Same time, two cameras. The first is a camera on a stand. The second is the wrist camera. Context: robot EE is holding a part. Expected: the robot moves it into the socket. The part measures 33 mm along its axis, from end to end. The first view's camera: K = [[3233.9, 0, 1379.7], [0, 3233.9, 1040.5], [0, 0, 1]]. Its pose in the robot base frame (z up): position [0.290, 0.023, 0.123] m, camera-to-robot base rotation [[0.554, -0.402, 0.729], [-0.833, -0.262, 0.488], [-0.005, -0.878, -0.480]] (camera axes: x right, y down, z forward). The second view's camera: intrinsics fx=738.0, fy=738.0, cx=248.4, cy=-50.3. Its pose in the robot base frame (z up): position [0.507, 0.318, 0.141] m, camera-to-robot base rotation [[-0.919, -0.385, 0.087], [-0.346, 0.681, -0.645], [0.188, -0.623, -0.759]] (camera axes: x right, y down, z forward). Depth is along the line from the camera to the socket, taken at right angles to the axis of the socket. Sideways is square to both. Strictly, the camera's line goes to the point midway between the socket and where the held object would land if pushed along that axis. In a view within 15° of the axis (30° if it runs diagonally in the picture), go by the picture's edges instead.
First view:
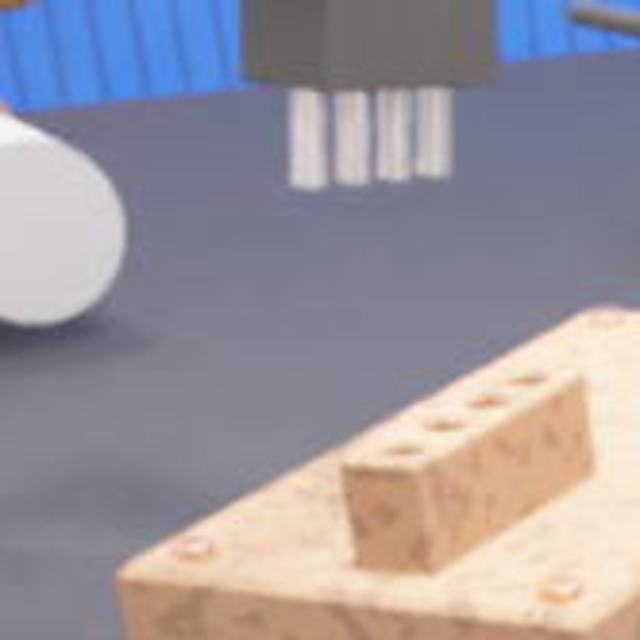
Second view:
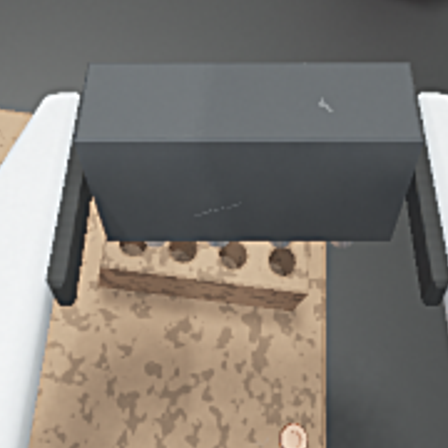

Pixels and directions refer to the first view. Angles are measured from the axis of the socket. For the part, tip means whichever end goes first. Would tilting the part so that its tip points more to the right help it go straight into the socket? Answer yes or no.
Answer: yes
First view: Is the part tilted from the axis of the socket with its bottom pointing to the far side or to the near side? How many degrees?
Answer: near side, 7.2 degrees
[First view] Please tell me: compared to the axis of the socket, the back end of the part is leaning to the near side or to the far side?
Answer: far side
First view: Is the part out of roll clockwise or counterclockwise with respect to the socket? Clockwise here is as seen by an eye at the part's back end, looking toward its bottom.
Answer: counterclockwise
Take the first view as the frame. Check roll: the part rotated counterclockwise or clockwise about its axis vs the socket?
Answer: counterclockwise
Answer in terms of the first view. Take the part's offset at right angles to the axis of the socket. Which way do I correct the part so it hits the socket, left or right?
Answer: right
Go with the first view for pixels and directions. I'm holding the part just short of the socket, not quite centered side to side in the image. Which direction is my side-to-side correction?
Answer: Rightward.
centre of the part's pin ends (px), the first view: [373, 179]
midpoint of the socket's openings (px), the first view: [465, 412]
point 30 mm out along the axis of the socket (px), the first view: [422, 113]
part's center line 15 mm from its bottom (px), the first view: [375, 19]
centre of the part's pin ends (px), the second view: [248, 235]
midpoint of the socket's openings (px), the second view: [209, 250]
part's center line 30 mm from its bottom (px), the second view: [248, 112]
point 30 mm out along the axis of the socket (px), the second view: [243, 176]
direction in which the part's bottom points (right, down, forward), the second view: [0.00, 0.69, 0.72]
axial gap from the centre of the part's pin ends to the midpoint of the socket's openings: 23.8 mm
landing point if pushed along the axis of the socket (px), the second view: [219, 286]
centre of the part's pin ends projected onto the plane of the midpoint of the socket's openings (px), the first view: [409, 414]
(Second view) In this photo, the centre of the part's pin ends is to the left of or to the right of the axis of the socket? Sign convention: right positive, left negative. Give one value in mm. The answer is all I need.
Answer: 4.0
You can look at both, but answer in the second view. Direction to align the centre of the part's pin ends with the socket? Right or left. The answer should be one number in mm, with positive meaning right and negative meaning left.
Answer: -4.0
